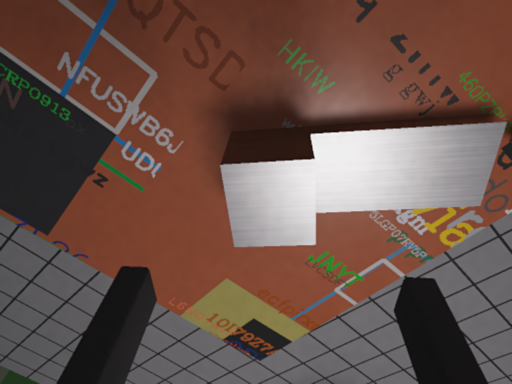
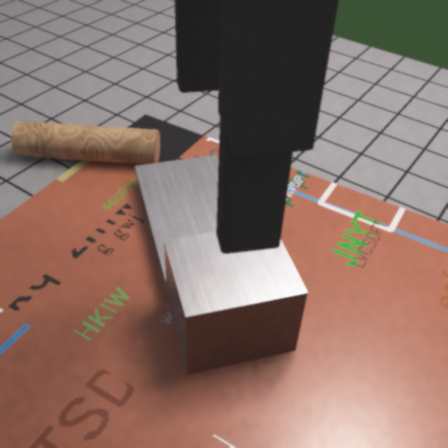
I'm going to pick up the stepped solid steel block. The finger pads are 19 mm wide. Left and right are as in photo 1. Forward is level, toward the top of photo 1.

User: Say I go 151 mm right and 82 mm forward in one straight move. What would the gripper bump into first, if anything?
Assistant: Nothing
